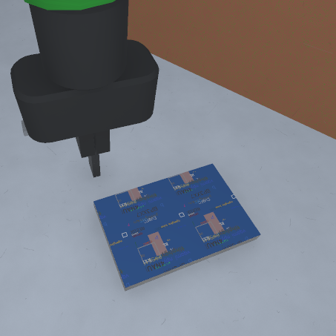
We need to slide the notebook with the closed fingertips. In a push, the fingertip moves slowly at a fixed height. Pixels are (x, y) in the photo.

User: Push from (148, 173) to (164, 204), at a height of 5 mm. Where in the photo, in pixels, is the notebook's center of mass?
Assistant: (173, 220)

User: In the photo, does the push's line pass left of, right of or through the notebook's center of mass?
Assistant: Through it

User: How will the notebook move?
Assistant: It slides along with almost no turn.
